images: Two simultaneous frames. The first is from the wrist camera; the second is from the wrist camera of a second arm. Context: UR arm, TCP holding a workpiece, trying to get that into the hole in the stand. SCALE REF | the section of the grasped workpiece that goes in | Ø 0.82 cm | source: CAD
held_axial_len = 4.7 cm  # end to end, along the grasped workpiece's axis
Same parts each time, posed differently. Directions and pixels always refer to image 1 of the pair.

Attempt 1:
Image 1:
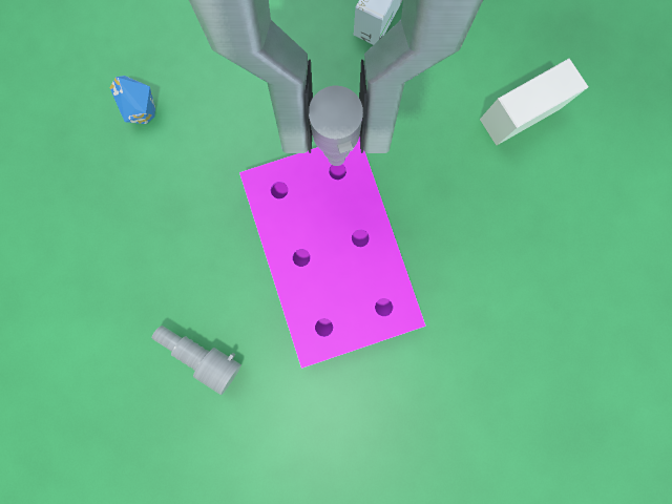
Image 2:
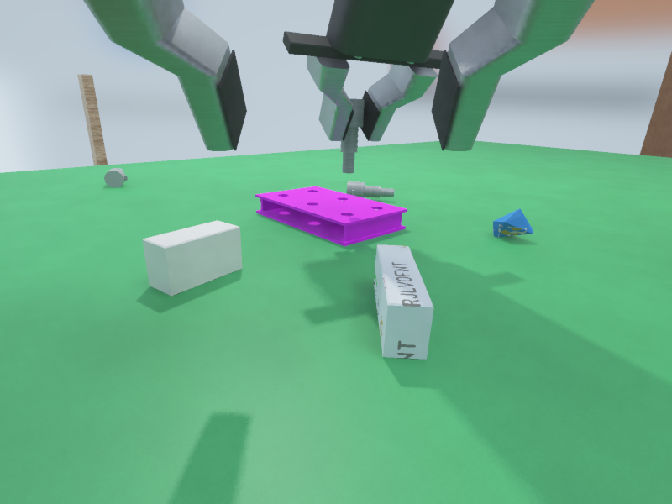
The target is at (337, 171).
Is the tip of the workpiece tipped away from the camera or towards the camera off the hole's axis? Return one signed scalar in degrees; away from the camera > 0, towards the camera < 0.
2
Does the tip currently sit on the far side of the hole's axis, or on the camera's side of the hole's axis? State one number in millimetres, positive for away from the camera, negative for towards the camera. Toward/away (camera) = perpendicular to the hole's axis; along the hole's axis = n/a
-2.7

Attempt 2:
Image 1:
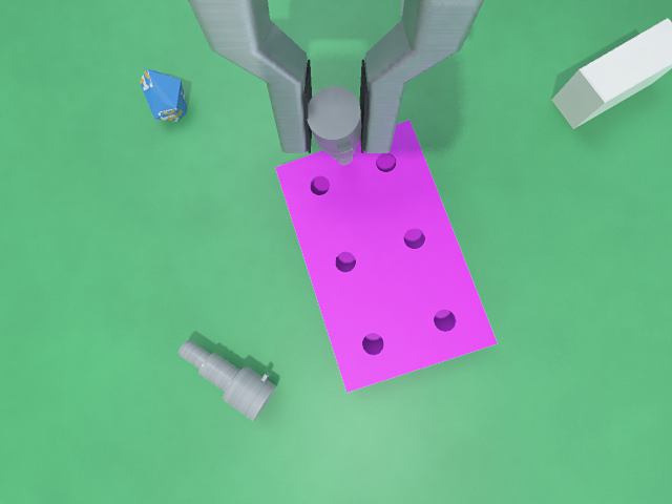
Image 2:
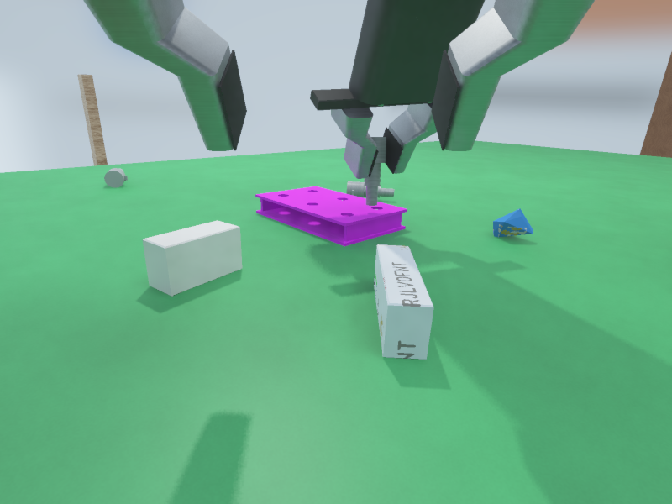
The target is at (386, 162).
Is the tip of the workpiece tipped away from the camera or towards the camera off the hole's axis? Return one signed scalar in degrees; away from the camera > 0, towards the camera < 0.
6
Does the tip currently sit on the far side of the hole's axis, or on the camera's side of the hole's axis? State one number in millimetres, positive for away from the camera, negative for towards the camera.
1.3

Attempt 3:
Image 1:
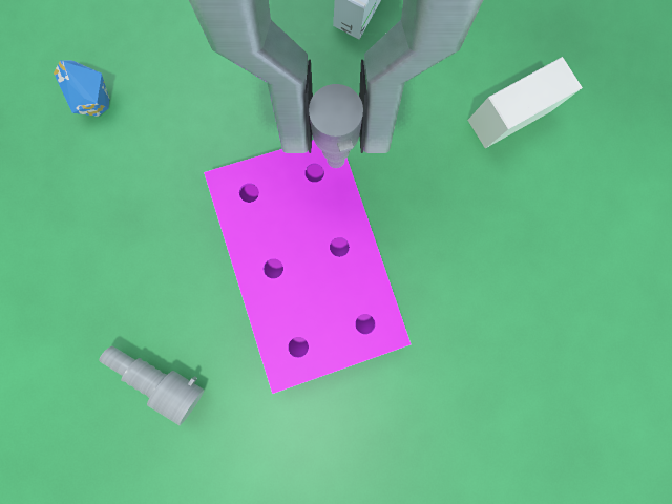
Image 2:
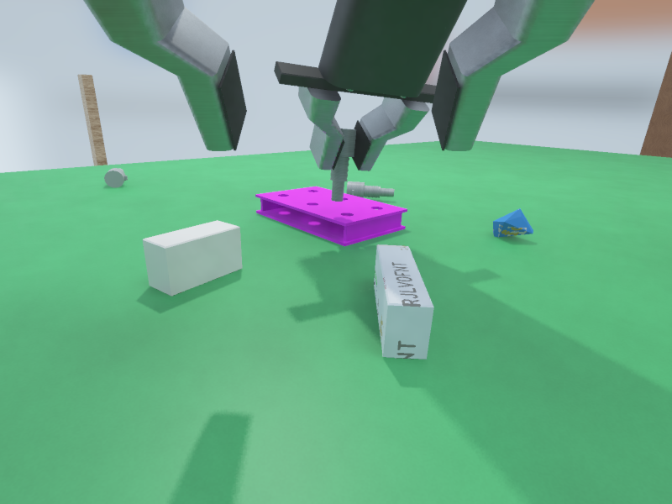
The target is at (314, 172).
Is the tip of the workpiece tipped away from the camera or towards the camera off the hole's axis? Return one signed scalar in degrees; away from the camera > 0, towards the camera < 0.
1
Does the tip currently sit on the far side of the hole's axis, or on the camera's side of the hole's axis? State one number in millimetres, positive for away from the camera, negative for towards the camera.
3.2
